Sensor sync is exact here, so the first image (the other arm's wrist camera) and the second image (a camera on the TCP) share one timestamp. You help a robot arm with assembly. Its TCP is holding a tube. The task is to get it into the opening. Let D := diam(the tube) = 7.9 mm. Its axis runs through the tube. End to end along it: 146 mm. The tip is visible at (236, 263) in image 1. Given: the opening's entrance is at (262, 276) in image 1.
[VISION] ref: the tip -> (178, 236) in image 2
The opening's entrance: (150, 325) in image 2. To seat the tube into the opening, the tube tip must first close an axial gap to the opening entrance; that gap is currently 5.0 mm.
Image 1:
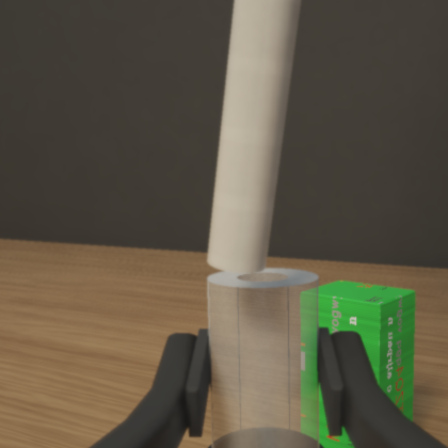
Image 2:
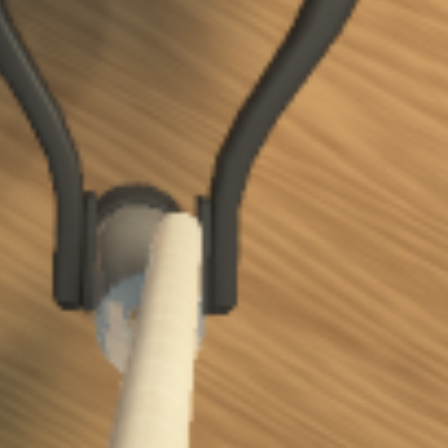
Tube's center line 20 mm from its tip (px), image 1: (254, 114)
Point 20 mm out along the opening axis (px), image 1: (260, 155)
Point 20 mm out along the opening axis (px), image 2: (160, 383)
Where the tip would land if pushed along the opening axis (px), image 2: (175, 225)
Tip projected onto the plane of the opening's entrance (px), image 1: (237, 299)
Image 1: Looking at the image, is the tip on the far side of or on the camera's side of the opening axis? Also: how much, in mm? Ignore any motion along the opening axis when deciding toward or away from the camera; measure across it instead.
17 mm to the camera's side
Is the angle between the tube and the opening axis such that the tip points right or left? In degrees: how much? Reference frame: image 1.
8° left
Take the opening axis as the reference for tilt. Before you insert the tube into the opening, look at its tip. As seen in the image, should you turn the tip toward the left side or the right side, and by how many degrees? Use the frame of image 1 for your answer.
The right side, 8 degrees
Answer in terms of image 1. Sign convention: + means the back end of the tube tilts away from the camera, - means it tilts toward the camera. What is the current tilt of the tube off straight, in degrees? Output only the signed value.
-8
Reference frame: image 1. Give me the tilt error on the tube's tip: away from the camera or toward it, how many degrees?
Away from the camera, 8°
